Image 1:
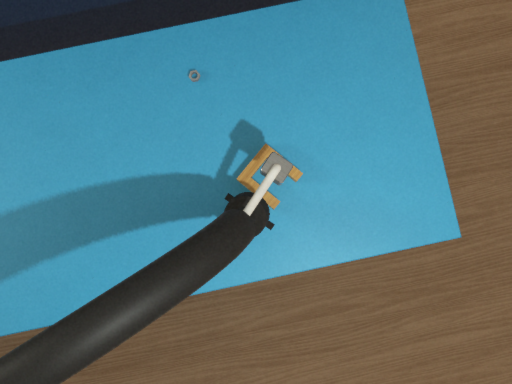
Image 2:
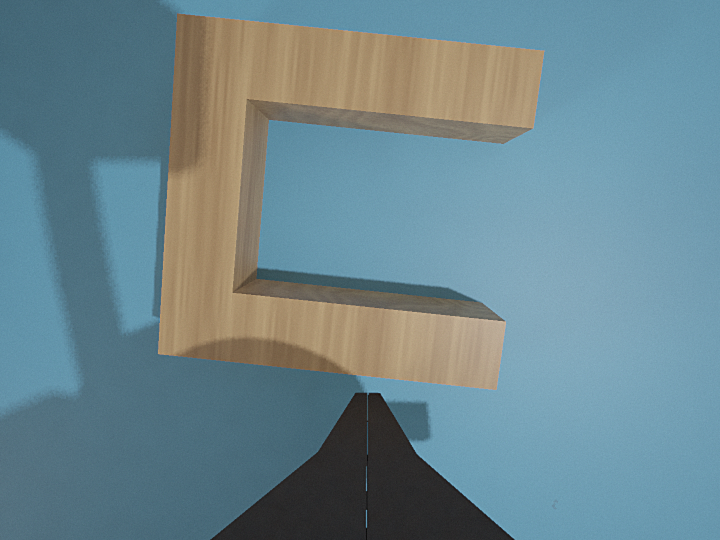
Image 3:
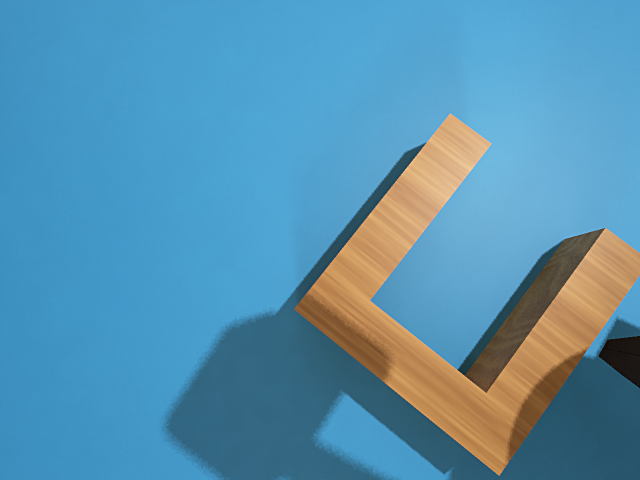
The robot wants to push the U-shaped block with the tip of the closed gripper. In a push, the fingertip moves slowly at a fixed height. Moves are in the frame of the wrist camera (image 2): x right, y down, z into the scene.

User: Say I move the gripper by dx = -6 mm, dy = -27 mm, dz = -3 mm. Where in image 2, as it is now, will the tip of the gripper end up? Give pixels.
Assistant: [345, 315]

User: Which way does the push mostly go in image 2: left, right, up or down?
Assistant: up

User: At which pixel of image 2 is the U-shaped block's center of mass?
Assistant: [318, 206]

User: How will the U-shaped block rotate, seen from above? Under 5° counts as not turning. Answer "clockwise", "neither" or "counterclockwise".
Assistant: neither
